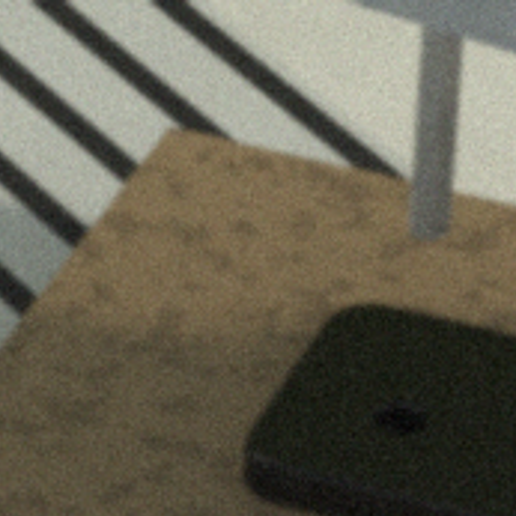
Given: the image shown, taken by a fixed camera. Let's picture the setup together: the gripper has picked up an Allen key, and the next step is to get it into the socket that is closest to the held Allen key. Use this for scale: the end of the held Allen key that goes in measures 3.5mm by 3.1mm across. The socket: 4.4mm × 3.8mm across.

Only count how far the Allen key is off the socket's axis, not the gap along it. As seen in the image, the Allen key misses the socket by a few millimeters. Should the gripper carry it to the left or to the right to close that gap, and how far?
To the left, 0.6 mm

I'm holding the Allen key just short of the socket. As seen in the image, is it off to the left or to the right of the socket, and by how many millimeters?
To the right, 0.6 mm

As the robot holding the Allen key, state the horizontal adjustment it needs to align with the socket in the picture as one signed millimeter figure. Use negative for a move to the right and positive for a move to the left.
+0.6 mm

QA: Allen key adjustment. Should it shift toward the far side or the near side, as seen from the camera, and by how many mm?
Near side, 2.9 mm

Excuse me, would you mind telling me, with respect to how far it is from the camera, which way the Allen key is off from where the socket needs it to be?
Too far from the camera

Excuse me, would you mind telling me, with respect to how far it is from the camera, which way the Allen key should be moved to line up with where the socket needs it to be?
Nearer the camera

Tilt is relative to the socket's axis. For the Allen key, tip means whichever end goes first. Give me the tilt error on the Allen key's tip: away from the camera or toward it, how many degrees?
Away from the camera, 5.3°
